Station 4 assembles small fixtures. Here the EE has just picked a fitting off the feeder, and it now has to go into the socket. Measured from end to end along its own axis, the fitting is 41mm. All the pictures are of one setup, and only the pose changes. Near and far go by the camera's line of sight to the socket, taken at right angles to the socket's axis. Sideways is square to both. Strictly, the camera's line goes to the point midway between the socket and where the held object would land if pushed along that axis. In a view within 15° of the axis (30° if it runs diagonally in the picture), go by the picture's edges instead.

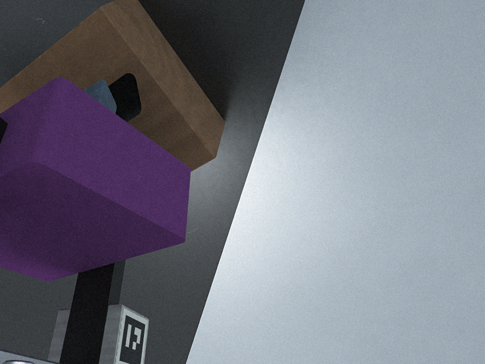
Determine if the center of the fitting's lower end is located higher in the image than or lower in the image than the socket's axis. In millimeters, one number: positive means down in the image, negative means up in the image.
-5.9
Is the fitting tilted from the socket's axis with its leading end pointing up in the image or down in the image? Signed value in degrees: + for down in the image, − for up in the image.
-22.6
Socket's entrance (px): [100, 116]
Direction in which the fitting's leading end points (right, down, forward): [0.00, -0.85, 0.53]

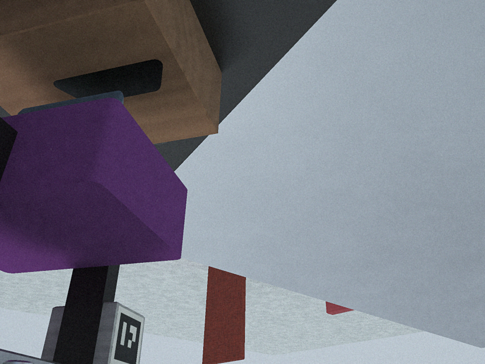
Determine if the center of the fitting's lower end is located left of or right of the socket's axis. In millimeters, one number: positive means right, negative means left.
-7.8
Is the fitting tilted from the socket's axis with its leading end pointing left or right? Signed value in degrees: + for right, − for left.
-0.4
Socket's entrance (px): [113, 84]
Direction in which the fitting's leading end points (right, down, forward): [0.02, -0.86, 0.51]

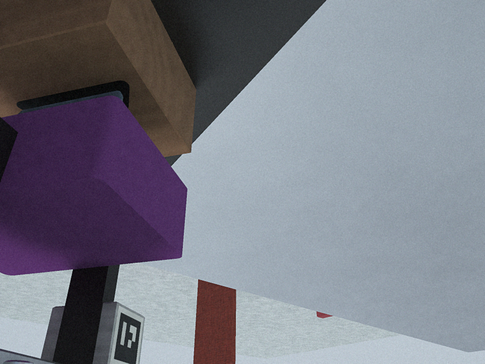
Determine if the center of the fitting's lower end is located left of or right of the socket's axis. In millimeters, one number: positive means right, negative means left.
-0.1
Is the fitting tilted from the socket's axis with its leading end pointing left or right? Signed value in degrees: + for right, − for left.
-0.1
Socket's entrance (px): [79, 105]
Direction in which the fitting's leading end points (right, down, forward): [0.00, -0.85, 0.53]

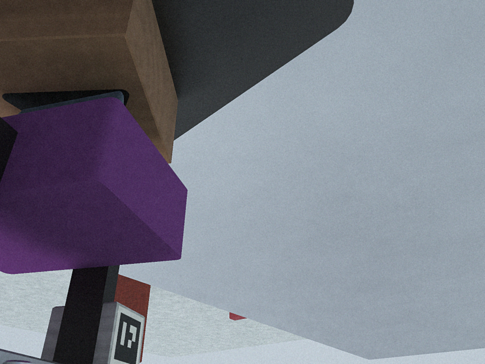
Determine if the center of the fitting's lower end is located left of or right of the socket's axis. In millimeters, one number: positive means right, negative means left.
+2.3
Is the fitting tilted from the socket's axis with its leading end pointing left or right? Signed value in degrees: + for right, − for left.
+0.6
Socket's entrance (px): [71, 105]
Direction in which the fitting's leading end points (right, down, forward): [0.01, -0.85, 0.52]

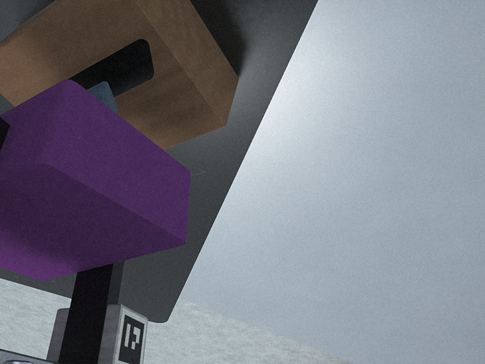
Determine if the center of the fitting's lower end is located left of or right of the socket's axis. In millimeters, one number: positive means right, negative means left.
-2.7
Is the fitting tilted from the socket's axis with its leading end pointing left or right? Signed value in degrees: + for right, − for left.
-14.6
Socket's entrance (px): [112, 77]
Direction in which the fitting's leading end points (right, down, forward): [0.00, -0.85, 0.53]

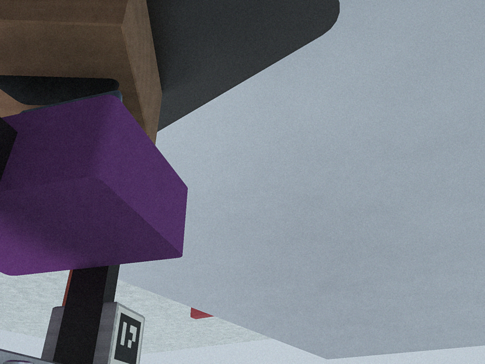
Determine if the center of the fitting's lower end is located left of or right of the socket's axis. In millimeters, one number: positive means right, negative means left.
+6.4
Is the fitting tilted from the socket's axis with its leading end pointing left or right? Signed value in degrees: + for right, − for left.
0.0
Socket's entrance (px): [58, 91]
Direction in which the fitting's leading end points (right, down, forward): [0.00, -0.85, 0.53]

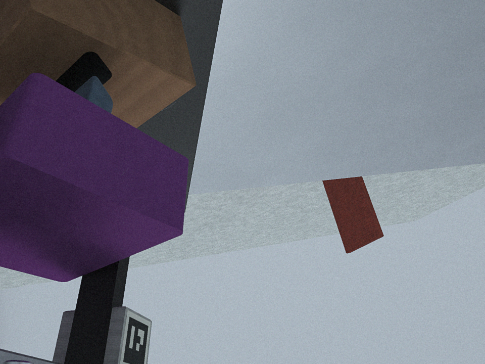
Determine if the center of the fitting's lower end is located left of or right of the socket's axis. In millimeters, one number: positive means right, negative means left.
+1.1
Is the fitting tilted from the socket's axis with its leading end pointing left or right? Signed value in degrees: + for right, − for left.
+15.9
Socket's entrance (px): [71, 90]
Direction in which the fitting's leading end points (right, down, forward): [0.00, -0.85, 0.53]
